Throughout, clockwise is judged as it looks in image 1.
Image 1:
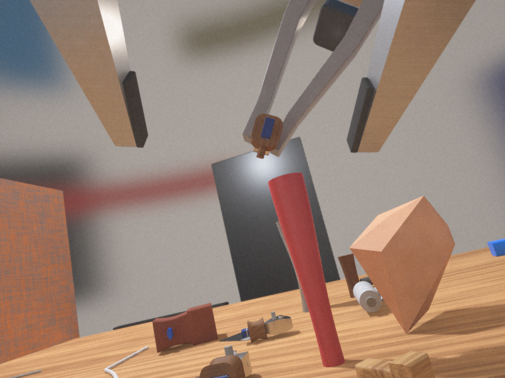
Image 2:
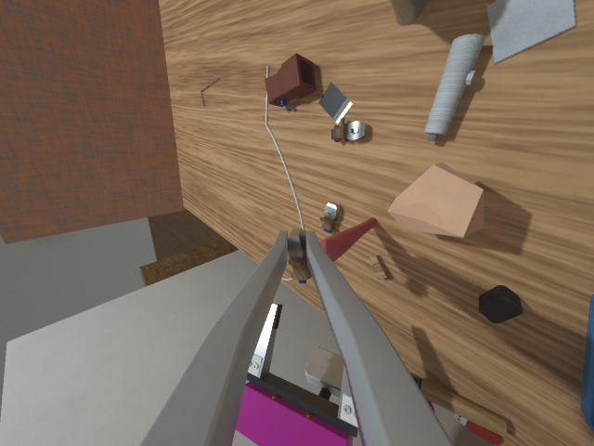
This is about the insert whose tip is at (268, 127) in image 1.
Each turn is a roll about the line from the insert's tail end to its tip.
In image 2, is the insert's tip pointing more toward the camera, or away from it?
Away
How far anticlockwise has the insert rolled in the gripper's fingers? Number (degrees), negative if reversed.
13
